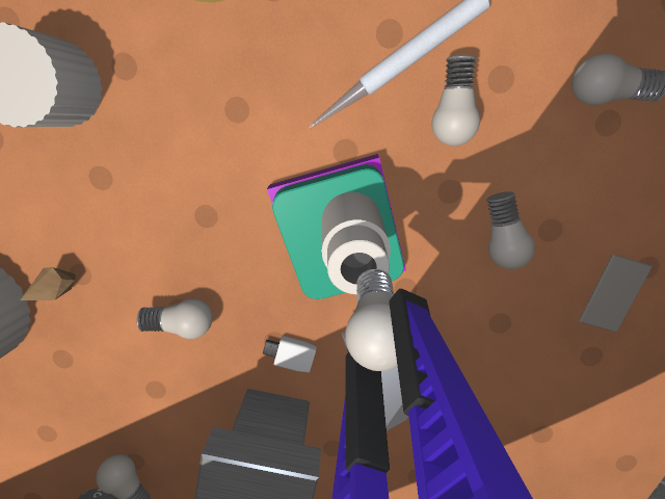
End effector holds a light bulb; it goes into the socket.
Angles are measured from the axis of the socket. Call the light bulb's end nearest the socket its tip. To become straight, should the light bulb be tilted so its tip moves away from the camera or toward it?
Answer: It should be tilted so its tip moves away from the camera.

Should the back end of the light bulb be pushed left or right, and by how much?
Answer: Right, 3.7°

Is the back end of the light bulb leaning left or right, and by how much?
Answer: Left, 3.7°

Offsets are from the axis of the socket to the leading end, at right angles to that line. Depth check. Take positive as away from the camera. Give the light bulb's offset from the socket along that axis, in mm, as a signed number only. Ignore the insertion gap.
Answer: +2.8

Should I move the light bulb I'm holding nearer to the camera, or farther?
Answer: I should move it nearer.

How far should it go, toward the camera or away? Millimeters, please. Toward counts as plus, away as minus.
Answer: +2.8 mm

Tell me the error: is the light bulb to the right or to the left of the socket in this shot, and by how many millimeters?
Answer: To the right, 4.3 millimeters

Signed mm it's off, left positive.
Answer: -4.3 mm

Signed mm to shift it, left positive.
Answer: 4.3 mm
